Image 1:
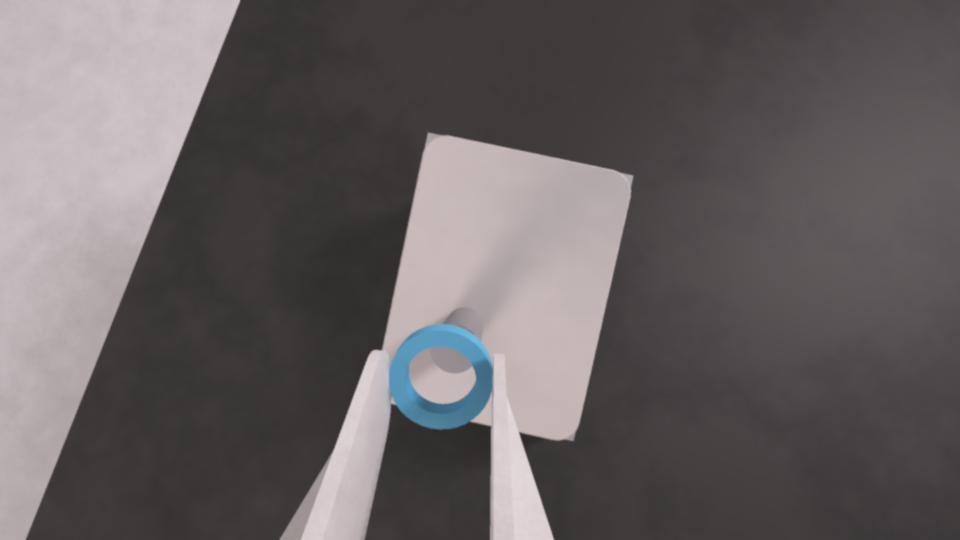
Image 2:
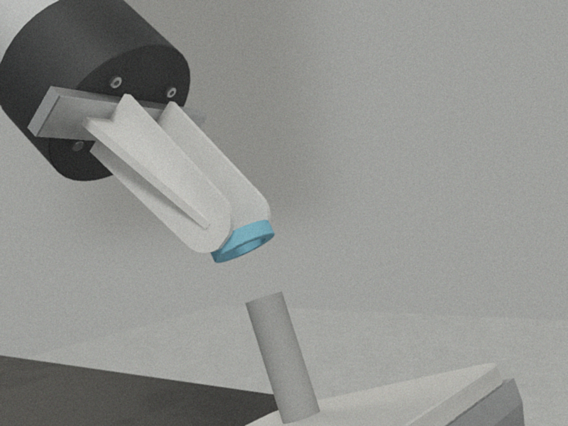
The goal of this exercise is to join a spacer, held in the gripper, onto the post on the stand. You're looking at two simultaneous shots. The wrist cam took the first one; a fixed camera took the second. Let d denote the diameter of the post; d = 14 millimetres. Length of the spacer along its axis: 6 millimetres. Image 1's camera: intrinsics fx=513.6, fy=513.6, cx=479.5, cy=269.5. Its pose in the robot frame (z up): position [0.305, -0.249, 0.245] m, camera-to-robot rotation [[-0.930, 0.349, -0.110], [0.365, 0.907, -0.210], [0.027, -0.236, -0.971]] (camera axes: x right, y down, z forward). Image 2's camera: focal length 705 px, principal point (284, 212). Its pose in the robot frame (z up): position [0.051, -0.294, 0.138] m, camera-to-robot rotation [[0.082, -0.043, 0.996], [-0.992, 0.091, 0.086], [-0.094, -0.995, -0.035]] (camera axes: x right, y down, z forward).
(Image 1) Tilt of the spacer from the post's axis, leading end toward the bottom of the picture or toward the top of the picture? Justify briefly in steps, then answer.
Leading end at (442, 371)
10 mm back along its center line: (438, 388)
If it were straight, that would be at (438, 382)
The difference has a component of 6.2 px toward the bottom of the picture
At about 4.38 px/mm, that's 6.2 / 4.38 = 1.4 mm
Its tail end leans asin(1.4 / 10) = 8° that way, so its leading end points toward the top of the picture
So: up
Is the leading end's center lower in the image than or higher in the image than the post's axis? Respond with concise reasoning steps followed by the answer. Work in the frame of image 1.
Leading end at (442, 371), post at (454, 348)
Gap along the axis ≈ 19.3 mm
Pushed straight on, it lands at (449, 355)
Its miss has a component of 6.9 px toward the bottom of the picture
Scale that way ≈ 3.51 px/mm
Offset = 6.9 / 3.51 = 2.0 mm
So: lower
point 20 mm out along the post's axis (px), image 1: (447, 364)
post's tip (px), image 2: (263, 297)
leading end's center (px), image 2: (245, 248)
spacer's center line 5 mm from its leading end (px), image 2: (239, 236)
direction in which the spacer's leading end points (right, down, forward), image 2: [0.43, 0.88, -0.19]
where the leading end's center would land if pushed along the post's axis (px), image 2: (260, 298)
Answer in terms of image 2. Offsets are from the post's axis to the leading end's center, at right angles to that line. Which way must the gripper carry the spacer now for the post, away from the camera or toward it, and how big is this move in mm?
Toward the camera, 2.1 mm.
